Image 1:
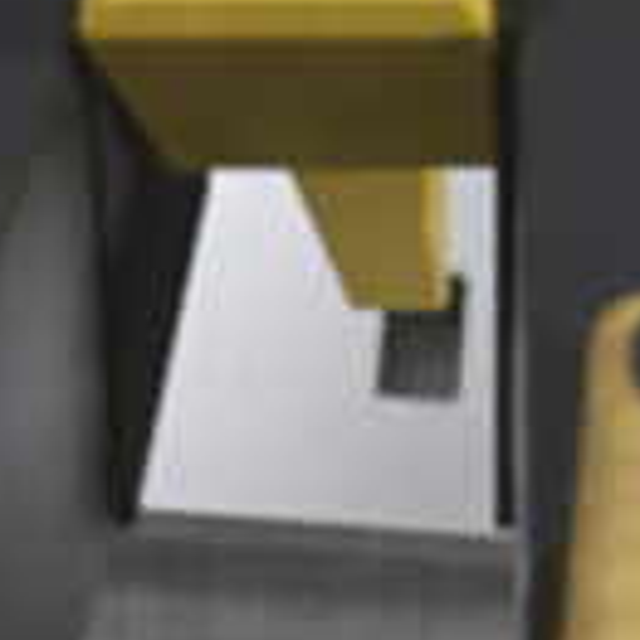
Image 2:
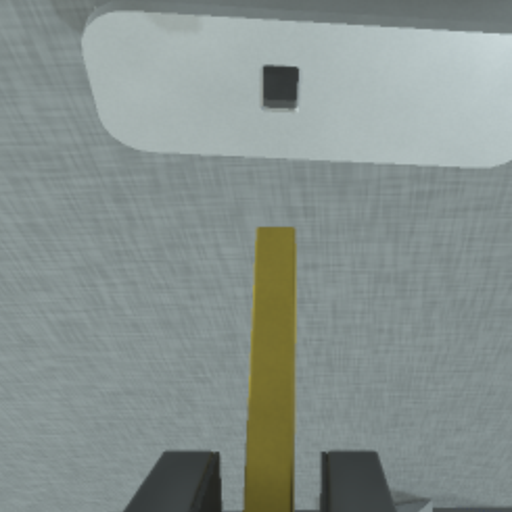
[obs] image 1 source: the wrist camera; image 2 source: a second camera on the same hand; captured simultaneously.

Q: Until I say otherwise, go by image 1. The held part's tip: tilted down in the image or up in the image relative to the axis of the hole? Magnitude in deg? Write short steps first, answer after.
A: Tip at (398, 236)
50 mm back along its center line: (351, 60)
If it were straight, that would be at (353, 5)
The difference has a component of 55.3 px down in the image
At about 18.83 px/mm, that's 55.3 / 18.83 = 2.9 mm
Its rear end leans asin(2.9 / 50) = 3° that way, so its tip points up in the image
So: 3 degrees up
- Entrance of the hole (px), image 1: (421, 332)
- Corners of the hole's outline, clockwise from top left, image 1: (386, 267), (467, 273), (457, 400), (373, 393)
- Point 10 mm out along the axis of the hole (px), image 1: (416, 309)
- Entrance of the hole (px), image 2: (280, 89)
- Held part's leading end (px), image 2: (277, 243)
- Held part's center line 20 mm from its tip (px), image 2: (274, 336)
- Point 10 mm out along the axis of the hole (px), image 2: (279, 126)
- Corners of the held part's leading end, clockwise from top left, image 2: (260, 226), (291, 226), (293, 259), (263, 259)
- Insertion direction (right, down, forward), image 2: [-0.01, -0.91, 0.42]
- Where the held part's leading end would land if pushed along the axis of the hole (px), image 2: (280, 86)
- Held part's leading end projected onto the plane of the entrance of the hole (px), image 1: (419, 343)
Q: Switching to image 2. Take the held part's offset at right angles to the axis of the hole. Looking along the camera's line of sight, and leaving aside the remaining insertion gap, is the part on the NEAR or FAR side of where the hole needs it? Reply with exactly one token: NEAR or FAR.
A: NEAR
